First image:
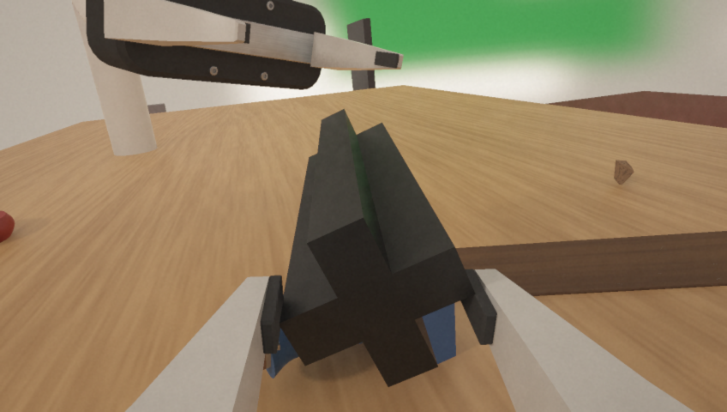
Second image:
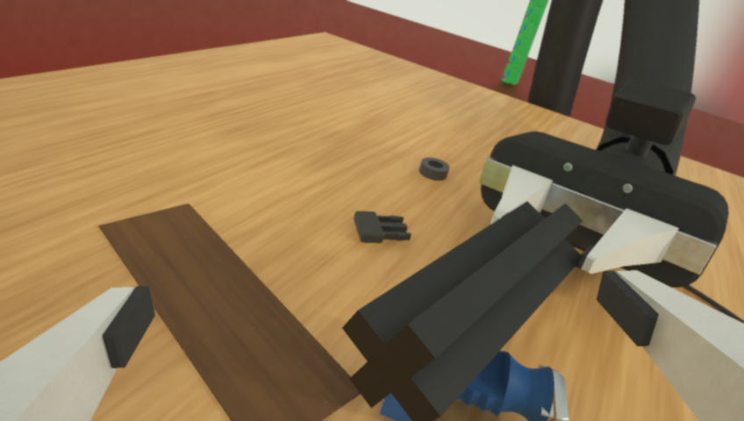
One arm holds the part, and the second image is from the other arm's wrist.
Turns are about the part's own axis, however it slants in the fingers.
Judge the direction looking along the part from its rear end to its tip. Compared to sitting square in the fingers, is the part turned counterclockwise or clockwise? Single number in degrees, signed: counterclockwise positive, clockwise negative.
25
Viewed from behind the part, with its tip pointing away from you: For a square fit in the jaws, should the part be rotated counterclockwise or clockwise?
Clockwise
